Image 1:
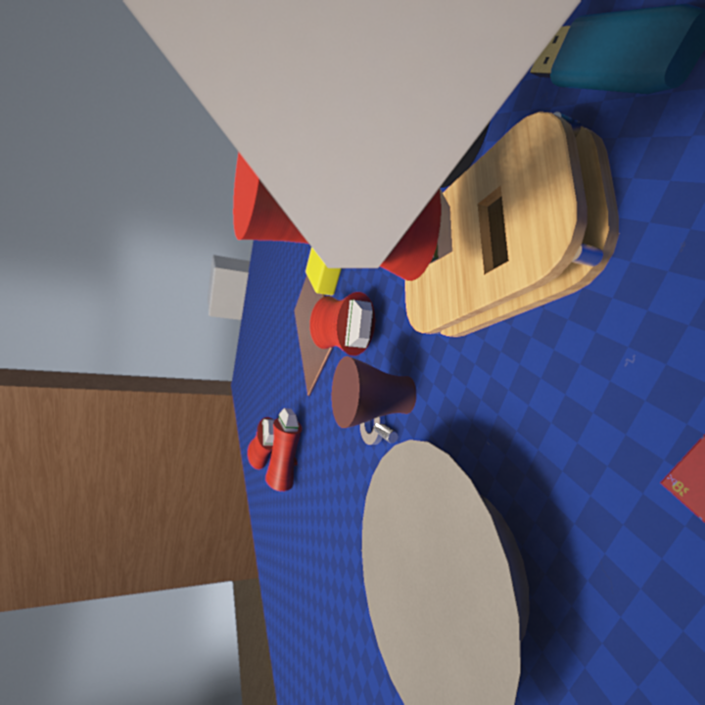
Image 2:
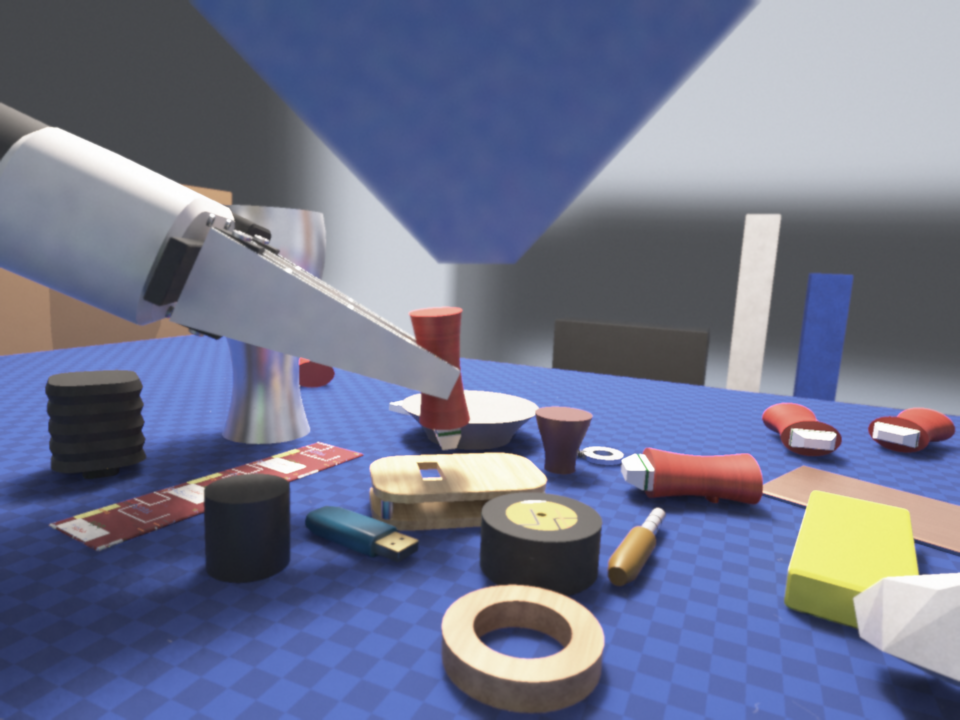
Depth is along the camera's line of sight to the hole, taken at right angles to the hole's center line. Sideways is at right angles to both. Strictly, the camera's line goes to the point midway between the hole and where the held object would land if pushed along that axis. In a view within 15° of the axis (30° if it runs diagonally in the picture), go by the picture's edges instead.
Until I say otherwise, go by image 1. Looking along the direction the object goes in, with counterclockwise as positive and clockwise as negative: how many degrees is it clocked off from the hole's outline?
-2°

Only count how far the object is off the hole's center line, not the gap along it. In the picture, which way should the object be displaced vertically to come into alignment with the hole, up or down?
Up

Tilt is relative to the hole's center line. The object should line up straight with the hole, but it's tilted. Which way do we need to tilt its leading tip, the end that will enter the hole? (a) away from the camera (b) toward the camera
b

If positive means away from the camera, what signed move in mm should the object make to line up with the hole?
-6 mm

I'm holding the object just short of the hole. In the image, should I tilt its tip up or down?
Up

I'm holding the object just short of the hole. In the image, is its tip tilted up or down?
Down

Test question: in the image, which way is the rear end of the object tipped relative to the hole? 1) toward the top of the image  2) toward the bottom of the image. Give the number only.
1
